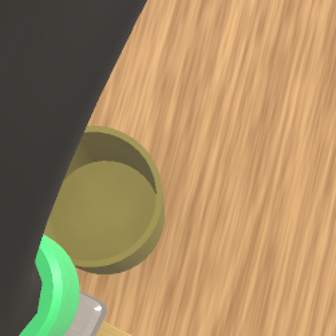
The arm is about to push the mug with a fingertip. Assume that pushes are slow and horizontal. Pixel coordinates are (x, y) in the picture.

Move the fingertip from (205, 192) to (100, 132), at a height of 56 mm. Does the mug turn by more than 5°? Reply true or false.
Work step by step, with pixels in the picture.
In the picture, it goes mostly left.
The center of mass is at (93, 199).
The push's line passes above the center of mass.
Pushing left, above the center of mass, turns it counterclockwise.
Answer: true
